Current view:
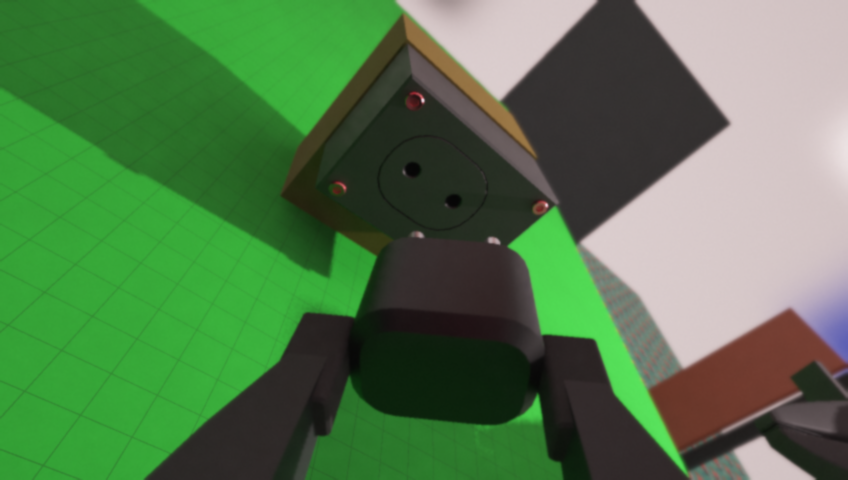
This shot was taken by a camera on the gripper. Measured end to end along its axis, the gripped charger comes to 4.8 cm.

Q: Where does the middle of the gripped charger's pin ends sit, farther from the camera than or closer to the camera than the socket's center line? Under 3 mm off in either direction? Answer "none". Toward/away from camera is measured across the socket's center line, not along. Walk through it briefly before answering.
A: Tip at (453, 240), socket at (433, 186)
Gap along the axis ≈ 43.4 mm
Pushed straight in, it lands at (438, 163)
Its miss has a component of 21.8 px closer to the camera
Scale that way ≈ 2.65 px/mm
Offset = 21.8 / 2.65 = 8.2 mm
Answer: Closer

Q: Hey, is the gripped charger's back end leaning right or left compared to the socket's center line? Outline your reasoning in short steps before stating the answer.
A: Tip at (453, 240)
30 mm back along its center line: (447, 314)
If it were straight, that would be at (471, 328)
The difference has a component of 20.4 px left
At about 5.03 px/mm, that's 20.4 / 5.03 = 4.1 mm
Its back end leans asin(4.1 / 30) = 8° that way, so its tip points right
Answer: Left

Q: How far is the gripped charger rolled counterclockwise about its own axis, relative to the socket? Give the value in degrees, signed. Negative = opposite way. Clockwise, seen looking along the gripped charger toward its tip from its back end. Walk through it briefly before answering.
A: Across its tip, its midline runs from (408, 237) to (499, 244)
Matched to the socket, that would run from (419, 211) to (486, 268)
So it's rolled about 40° counterclockwise
Answer: +40

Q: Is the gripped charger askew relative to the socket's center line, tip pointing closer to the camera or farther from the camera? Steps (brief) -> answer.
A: Tip at (453, 240)
30 mm back along its center line: (447, 314)
If it were straight, that would be at (471, 328)
The difference has a component of 16.0 px closer to the camera
At about 3.5 px/mm, that's 16.0 / 3.5 = 4.6 mm
Its back end leans asin(4.6 / 30) = 9° that way, so its tip points farther from the camera
Answer: Farther

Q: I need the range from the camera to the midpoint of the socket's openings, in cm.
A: 15.8 cm

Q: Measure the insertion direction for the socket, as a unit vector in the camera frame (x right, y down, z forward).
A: [-0.07, -0.59, 0.81]

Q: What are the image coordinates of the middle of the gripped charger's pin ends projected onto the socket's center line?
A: (447, 267)
